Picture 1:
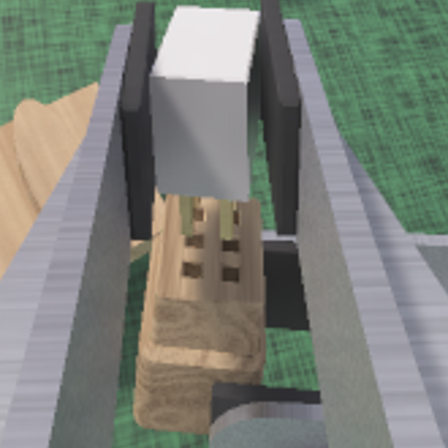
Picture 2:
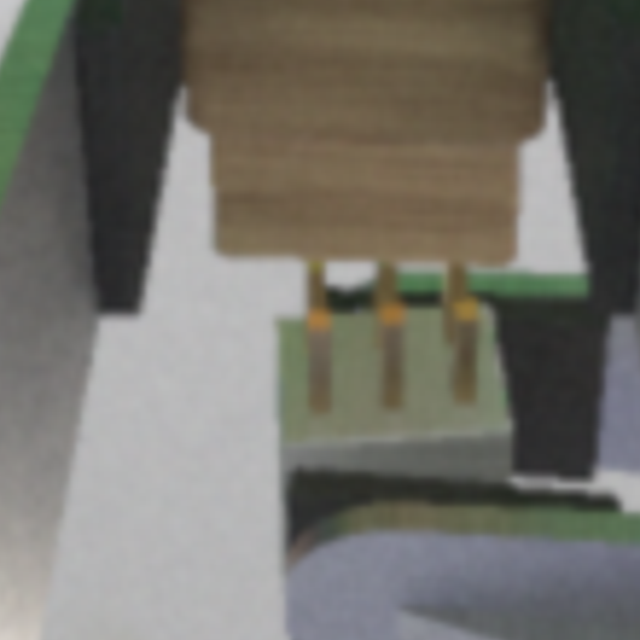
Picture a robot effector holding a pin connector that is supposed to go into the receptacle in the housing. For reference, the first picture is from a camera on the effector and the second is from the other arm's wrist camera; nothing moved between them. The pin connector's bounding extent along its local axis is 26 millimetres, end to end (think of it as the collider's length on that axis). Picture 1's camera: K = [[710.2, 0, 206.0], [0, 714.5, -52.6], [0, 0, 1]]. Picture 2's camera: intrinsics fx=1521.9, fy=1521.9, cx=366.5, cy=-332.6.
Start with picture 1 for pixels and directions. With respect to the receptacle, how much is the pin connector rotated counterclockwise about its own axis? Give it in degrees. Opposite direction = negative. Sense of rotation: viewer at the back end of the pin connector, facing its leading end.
-7
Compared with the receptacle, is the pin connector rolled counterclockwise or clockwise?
clockwise
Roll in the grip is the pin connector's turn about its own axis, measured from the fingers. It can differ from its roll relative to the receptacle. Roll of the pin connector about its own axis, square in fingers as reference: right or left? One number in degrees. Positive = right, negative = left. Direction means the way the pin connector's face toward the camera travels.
-10
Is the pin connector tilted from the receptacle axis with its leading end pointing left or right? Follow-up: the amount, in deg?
right, 7°
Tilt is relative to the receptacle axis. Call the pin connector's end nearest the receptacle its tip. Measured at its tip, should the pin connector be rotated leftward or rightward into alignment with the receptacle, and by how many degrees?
Leftward, 7°
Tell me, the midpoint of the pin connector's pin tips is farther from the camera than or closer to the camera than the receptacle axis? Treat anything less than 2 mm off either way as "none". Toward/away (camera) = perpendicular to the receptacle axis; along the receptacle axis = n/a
none
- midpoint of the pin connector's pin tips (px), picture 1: [213, 204]
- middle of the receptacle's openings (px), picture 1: [212, 241]
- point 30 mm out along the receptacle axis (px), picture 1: [236, 59]
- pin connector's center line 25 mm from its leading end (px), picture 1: [208, 43]
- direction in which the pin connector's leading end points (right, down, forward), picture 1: [0.03, 0.92, 0.40]
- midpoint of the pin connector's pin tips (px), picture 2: [389, 285]
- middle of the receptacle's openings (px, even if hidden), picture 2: [368, 194]
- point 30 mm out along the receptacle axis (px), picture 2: [367, 536]
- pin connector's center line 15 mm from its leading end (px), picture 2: [388, 434]
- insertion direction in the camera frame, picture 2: [0.00, -0.95, -0.31]
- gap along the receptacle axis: 8.0 mm
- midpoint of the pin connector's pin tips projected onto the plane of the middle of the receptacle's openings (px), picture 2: [390, 188]
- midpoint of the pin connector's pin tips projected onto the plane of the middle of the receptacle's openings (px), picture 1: [207, 248]
